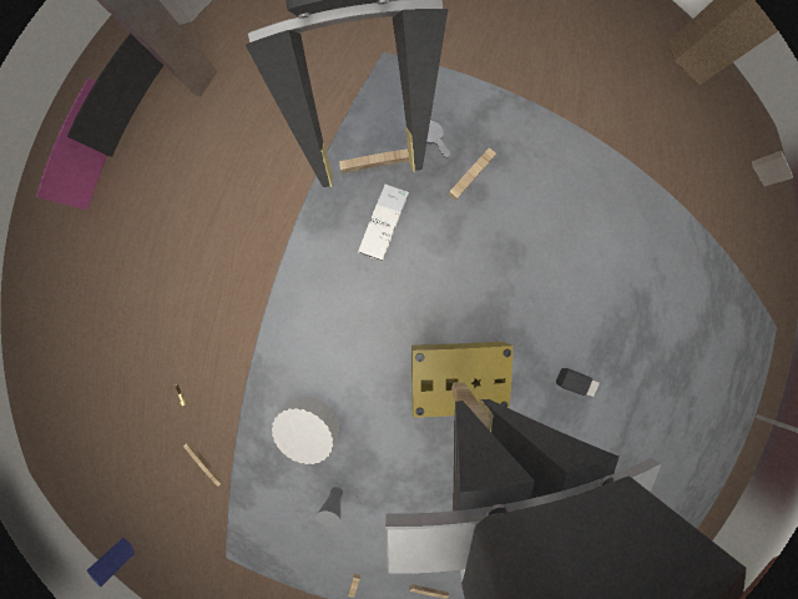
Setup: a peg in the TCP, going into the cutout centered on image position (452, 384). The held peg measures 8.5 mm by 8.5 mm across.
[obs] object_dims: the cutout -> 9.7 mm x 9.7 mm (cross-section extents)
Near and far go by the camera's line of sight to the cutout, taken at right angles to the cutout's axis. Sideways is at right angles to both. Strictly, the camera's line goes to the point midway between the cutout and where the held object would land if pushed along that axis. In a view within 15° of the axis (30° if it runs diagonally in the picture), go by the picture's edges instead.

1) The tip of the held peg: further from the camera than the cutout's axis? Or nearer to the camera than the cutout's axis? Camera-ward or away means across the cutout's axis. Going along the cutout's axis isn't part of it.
Nearer
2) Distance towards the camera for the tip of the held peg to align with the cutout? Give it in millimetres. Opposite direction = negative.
-7
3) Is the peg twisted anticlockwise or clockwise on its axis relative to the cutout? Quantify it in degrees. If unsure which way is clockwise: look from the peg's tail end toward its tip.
Hard to tell from this view: somewhere between 18° clockwise and 12° anticlockwise. A closer look or another angle would help.
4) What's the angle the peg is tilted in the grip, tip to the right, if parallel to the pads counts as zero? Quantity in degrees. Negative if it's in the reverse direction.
+1
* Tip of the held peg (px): x=458, y=388
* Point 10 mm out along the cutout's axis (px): x=454, y=388
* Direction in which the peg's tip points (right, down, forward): [0.01, 0.00, 1.00]
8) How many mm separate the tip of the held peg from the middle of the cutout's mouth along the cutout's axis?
Hard to tell from this far: about 15 to 39 mm. A closer look would help.
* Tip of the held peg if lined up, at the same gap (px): x=459, y=397
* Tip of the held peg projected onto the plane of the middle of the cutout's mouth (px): x=450, y=376
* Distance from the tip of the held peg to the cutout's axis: 7 mm
